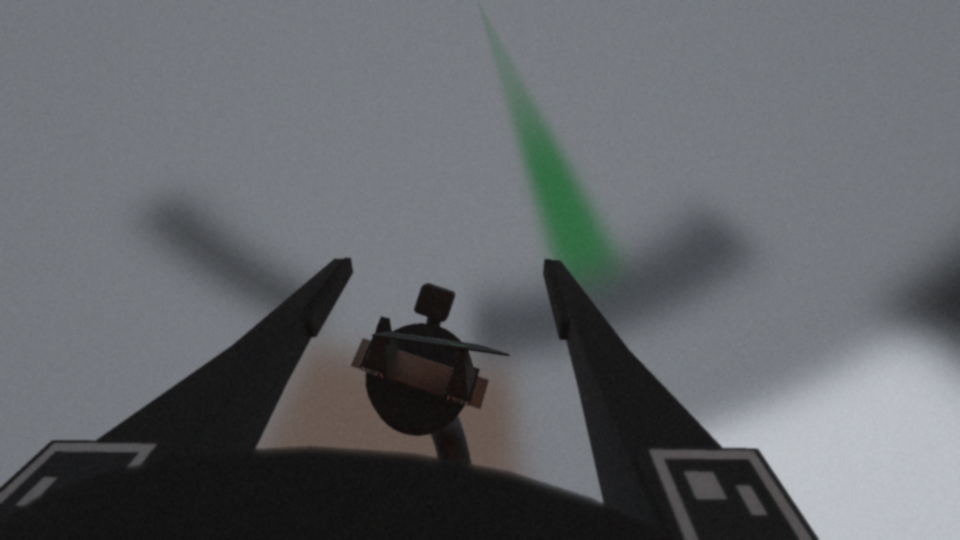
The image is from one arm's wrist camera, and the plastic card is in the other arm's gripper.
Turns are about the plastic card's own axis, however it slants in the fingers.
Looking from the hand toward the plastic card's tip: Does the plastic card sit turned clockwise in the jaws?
Yes
